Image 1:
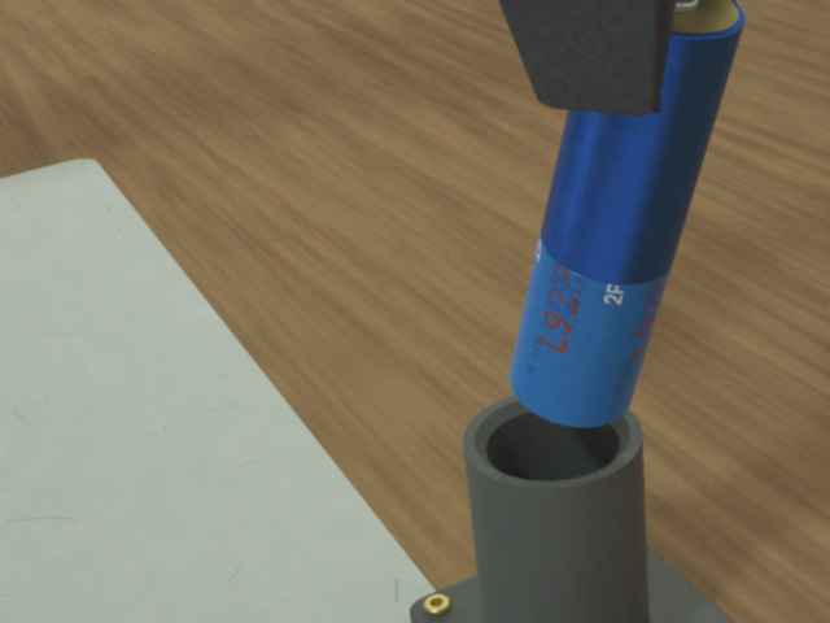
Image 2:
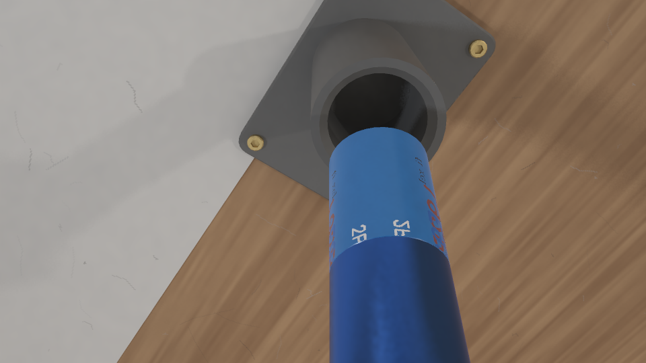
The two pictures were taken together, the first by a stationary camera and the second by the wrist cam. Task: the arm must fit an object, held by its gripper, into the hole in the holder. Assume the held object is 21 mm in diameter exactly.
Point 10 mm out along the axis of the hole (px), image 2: (383, 141)

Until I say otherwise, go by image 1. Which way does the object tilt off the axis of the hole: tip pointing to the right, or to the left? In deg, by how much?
14° left
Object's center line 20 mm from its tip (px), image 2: (385, 235)

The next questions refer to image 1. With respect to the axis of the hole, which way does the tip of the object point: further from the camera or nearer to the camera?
Further
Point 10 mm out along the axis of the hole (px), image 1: (548, 386)
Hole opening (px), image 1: (551, 435)
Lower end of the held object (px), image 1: (570, 386)
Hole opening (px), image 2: (378, 125)
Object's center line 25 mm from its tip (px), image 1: (601, 266)
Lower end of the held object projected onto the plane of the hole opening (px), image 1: (573, 444)
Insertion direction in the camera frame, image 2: [0.00, -0.46, 0.89]
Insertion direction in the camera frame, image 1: [0.11, 0.88, 0.47]
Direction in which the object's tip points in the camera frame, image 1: [-0.13, 0.79, 0.60]
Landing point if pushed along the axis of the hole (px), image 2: (372, 144)

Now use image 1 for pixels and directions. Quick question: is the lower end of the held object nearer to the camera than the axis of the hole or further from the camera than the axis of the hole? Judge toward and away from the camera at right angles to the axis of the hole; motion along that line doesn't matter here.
Nearer

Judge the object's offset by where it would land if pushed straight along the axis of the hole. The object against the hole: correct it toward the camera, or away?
away
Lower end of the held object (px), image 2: (377, 165)

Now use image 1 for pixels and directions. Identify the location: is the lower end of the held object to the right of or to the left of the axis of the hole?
Right

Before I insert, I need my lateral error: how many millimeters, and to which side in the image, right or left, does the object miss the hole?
3.7 mm, right

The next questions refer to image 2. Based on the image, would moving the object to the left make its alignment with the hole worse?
Yes

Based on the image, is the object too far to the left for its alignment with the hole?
Yes

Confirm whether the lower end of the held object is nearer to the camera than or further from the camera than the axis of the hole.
Further

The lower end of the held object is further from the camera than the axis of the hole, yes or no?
Yes
